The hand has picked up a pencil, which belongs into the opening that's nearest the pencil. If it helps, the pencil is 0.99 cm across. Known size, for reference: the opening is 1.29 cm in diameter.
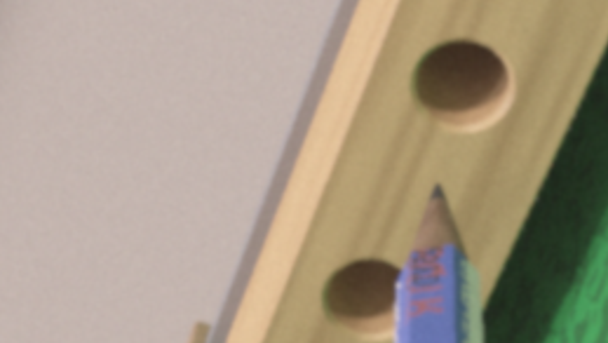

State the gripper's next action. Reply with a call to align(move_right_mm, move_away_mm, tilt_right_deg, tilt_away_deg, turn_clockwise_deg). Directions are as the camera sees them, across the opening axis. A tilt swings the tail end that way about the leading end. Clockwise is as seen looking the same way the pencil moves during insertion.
align(3.5, -9.7, 0, 0, 0)
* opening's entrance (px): (462, 86)
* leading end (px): (437, 186)
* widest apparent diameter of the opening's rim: 95 px
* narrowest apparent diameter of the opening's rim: 85 px
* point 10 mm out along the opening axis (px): (463, 119)
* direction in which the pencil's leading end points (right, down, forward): [0.00, -0.40, 0.91]
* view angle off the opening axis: 26°
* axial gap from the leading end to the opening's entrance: 10.4 mm
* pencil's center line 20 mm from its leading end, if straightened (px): (437, 269)
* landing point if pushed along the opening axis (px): (437, 149)
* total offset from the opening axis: 10.3 mm
